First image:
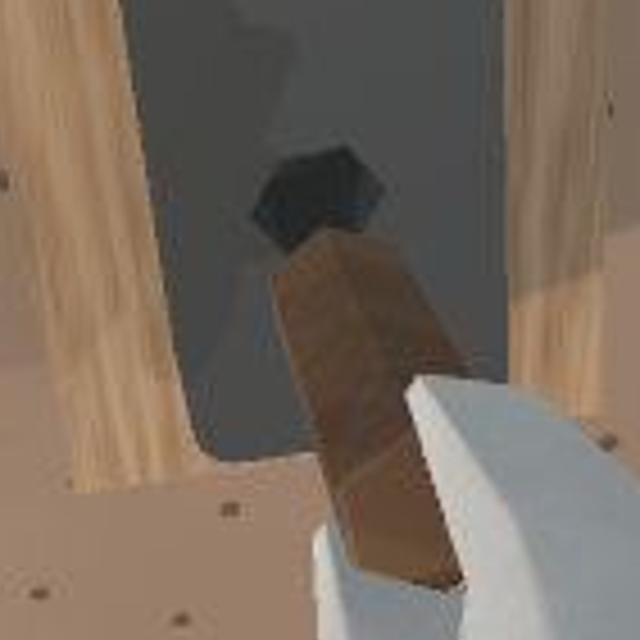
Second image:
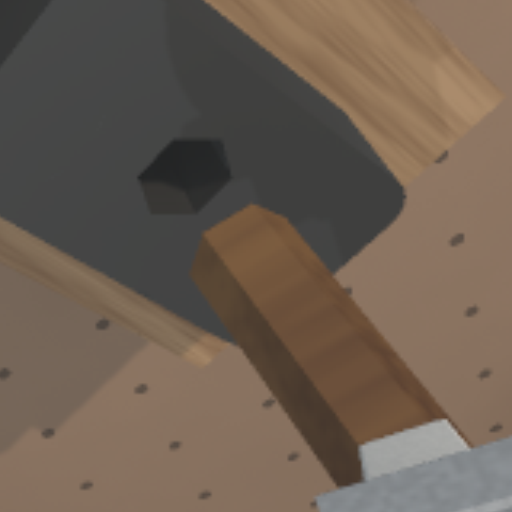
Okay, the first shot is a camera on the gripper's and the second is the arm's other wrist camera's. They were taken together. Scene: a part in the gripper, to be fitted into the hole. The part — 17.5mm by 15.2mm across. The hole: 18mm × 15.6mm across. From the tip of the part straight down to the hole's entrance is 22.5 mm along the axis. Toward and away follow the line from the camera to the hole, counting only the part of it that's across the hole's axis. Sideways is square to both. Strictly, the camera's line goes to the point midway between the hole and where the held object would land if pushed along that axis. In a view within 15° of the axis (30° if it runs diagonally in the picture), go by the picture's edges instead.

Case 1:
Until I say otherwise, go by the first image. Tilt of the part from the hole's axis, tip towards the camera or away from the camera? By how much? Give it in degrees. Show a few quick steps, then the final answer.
If it were straight, the part would be seen about 33° from end-on
It's seen about 22° from end-on
Its back end leans 33 - 22 = 11° towards the camera, so its tip points away from the camera
Answer: away, 11°
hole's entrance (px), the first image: (317, 203)
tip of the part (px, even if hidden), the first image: (335, 288)
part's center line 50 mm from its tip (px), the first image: (410, 464)
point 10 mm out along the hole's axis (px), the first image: (332, 238)
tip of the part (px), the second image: (234, 244)
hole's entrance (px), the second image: (185, 177)
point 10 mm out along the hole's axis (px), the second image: (202, 209)
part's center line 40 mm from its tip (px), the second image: (369, 421)
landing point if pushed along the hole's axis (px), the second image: (193, 168)
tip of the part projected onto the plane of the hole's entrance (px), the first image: (301, 207)
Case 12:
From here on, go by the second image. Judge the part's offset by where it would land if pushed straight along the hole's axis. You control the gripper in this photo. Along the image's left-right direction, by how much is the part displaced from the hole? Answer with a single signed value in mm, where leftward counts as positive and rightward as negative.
-1.9 mm
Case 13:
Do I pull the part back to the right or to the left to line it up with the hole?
left
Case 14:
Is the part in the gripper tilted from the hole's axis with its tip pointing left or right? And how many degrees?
left, 6°
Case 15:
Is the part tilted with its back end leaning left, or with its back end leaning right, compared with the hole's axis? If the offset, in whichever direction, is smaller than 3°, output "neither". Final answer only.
right
